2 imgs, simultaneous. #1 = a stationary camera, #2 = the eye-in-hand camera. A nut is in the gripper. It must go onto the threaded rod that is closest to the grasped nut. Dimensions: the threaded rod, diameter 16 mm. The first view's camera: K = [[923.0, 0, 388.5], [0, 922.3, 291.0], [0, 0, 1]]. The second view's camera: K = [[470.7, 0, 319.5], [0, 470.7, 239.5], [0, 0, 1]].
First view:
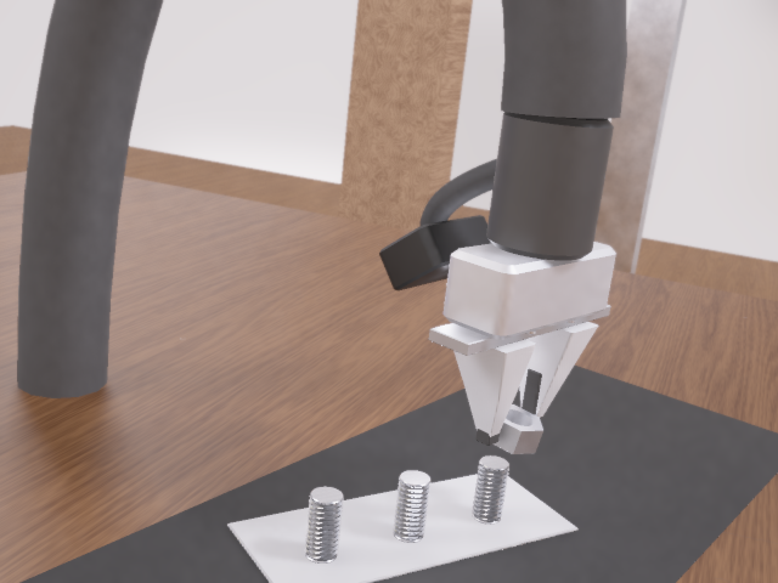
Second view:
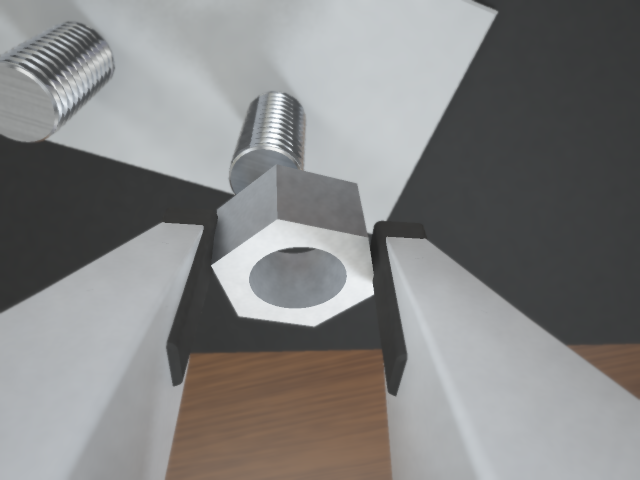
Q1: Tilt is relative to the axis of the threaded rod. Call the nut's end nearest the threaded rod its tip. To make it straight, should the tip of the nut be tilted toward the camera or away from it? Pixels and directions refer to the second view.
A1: The tip should be tilted 8° away from the camera.
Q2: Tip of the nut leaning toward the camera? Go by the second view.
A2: Yes
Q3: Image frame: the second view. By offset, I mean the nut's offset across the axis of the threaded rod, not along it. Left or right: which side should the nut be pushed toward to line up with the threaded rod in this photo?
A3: left
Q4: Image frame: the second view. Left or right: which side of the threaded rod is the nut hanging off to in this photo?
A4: right
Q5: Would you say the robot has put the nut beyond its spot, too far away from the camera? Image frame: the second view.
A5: Yes
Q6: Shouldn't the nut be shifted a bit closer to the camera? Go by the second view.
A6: Yes
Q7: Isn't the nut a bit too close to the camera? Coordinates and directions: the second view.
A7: No
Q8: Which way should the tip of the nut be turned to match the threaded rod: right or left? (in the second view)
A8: Right
